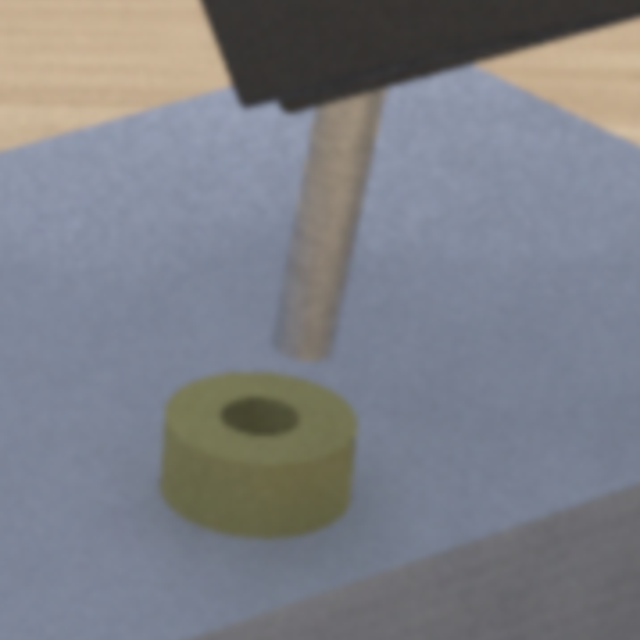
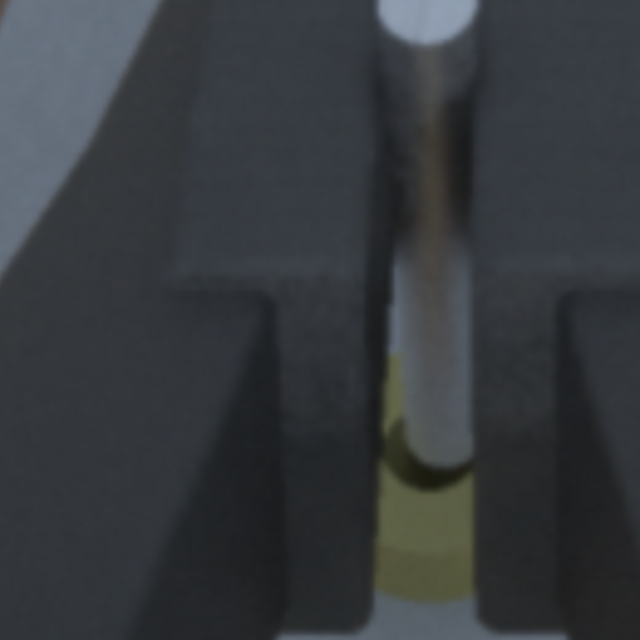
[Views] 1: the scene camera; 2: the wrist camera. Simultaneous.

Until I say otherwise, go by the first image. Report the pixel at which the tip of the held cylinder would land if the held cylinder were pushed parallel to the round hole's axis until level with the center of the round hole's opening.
[295, 423]
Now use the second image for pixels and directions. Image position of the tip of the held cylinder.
[444, 430]
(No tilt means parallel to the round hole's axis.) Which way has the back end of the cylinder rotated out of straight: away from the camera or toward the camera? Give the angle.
Toward the camera, 6°
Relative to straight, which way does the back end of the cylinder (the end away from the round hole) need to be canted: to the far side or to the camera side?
Far side
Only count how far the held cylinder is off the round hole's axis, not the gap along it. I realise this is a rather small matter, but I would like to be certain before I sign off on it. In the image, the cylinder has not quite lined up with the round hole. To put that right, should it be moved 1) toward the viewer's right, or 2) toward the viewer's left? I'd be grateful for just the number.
2
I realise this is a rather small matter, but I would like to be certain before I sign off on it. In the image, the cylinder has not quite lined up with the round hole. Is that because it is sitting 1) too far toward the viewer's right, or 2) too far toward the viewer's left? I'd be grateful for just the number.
1
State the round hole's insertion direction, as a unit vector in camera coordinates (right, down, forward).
[0.02, 0.60, 0.80]
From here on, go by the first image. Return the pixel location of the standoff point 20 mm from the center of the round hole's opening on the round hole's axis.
[280, 162]
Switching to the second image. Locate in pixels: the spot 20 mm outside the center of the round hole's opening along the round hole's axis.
[420, 264]
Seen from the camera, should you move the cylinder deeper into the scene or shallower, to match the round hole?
Deeper
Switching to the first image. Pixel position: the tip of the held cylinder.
[302, 344]
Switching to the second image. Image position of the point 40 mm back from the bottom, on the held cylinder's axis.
[430, 88]
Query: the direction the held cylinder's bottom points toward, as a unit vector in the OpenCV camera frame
[0.01, 0.51, 0.86]
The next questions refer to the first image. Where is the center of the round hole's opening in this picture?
[260, 416]
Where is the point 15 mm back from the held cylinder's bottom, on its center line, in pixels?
[339, 157]
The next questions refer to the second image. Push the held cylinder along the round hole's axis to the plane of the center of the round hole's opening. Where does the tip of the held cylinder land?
[447, 485]
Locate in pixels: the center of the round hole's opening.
[430, 448]
